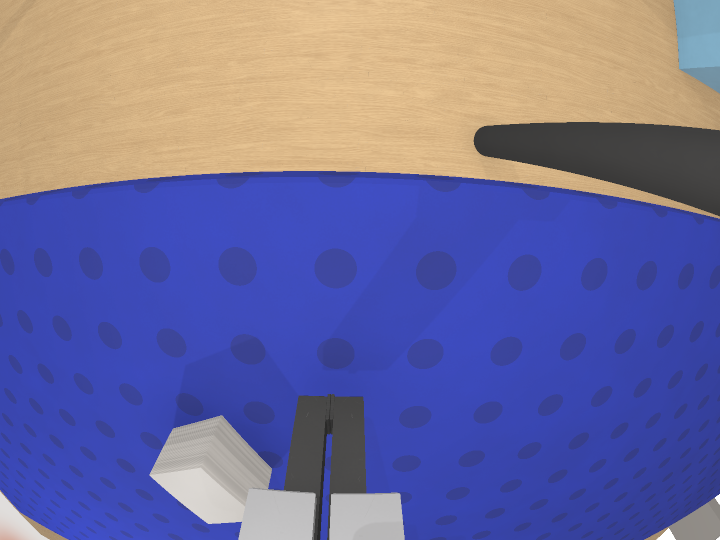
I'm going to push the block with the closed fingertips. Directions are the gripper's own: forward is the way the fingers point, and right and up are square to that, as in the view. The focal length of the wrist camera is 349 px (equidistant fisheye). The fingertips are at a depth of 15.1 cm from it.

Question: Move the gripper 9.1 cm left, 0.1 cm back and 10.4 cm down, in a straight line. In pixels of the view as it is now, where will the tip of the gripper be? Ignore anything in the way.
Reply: [209, 490]

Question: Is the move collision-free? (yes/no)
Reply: no

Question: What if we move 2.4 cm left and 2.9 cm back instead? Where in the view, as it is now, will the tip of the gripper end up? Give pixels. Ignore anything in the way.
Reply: [268, 449]

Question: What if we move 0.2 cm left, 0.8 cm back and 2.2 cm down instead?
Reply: [327, 443]

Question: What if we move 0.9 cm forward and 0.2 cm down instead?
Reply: [332, 391]
